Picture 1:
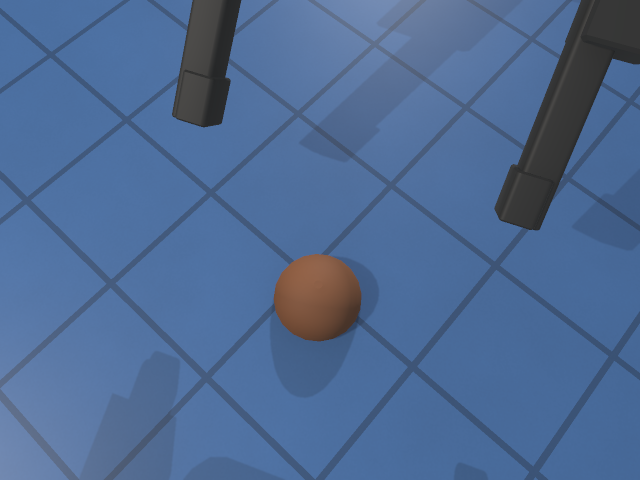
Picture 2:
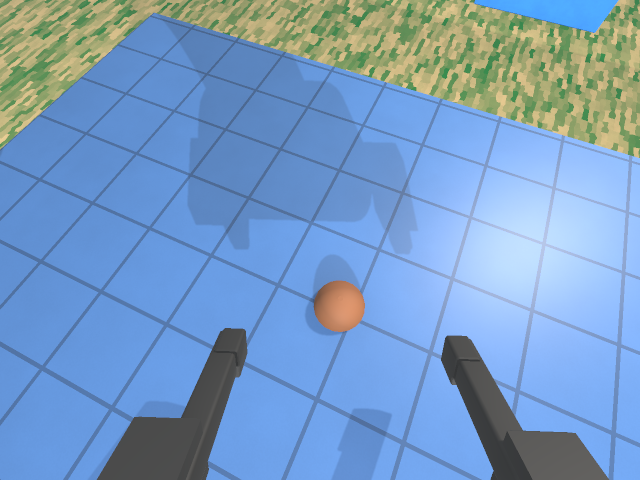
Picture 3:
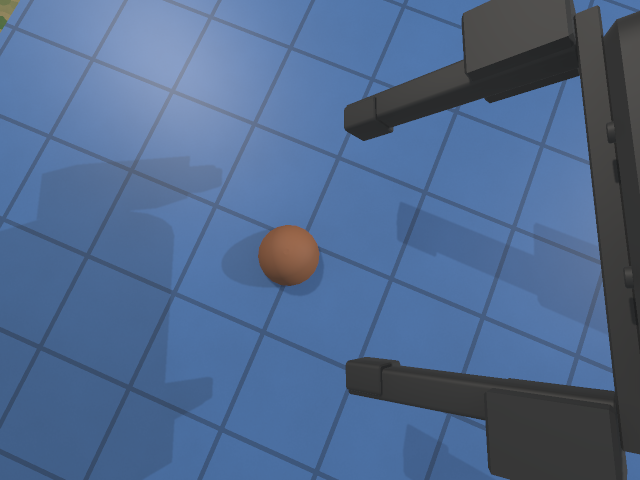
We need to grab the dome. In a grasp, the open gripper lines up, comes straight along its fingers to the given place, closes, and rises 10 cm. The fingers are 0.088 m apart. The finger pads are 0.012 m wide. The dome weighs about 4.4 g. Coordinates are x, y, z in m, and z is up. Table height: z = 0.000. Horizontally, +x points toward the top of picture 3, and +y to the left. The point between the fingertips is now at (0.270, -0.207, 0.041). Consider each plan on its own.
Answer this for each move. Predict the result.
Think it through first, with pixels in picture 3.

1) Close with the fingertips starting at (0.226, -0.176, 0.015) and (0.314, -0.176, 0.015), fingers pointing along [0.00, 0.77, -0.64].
Open fingertips: (281, 349) and (285, 159)
Their height above the table: 0.015 m
Way in: clear.
The fingers overlap it by 0.005 m from their tips.
They meet a corner or a slope.
That's too steep for friction to hold.
Answer: It slips out of the fingers as they lift.

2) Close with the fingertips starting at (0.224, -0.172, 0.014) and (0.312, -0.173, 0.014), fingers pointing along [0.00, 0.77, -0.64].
Open fingertips: (274, 353) and (278, 163)
Their height above the table: 0.014 m
Way in: clear.
The fingers overlap it by 0.008 m from their tips.
They meet a corner or a slope.
That's too steep for friction to hold.
Answer: It slips out of the fingers as they lift.

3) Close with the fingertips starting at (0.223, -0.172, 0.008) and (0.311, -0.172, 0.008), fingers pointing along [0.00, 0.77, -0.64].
Open fingertips: (274, 354) and (278, 170)
Their height above the table: 0.008 m
Way in: clear.
The fingers overlap it by 0.014 m from their tips.
Width at the pads: 0.028 m
Once gripped, the pads press on it about 15° from head-on.
Weight: about 4.4 g
Center of mass: (288, 253)
The pads can hold that.
Answer: It's held firmly, and lifts cleanly.
